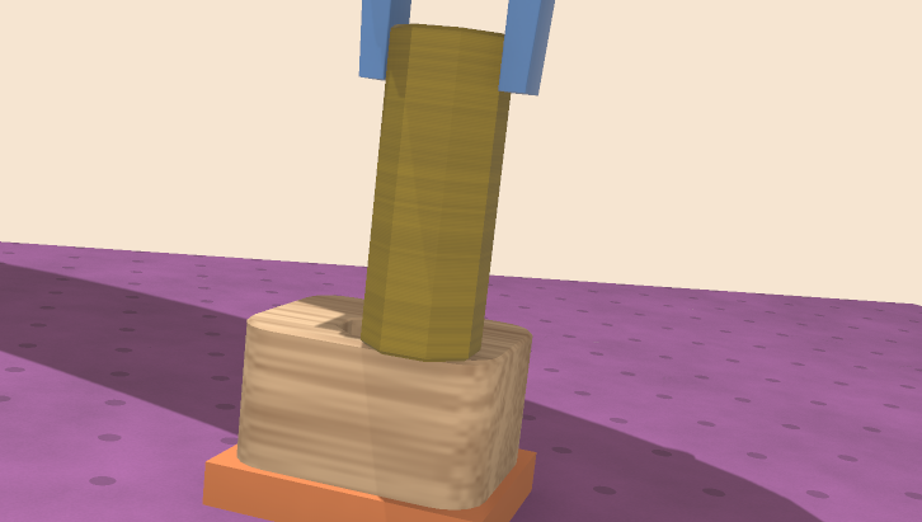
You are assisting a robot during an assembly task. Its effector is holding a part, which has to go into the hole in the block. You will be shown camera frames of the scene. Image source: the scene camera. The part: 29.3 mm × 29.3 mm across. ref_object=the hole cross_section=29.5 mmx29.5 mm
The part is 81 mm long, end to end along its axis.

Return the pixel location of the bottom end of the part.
(420, 348)
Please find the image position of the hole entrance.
(393, 329)
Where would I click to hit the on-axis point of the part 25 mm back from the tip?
(430, 253)
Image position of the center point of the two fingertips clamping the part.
(448, 86)
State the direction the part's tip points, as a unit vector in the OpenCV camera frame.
[-0.10, 0.98, 0.18]
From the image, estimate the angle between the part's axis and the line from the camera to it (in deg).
77
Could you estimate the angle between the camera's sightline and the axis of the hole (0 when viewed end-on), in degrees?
78
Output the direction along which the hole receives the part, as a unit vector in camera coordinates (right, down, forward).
[-0.10, 0.98, 0.18]
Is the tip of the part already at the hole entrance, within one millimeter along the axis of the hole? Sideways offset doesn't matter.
yes
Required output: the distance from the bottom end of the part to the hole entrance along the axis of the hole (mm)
0.1
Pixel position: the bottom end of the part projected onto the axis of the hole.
(393, 329)
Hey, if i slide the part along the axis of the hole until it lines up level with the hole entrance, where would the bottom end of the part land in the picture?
(420, 348)
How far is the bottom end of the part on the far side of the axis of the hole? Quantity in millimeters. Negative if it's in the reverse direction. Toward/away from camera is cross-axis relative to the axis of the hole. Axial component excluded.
-20.5
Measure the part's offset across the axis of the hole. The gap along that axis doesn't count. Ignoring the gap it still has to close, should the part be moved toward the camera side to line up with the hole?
No
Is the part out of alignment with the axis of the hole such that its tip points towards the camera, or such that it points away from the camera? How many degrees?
0°
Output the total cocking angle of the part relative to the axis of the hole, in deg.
0
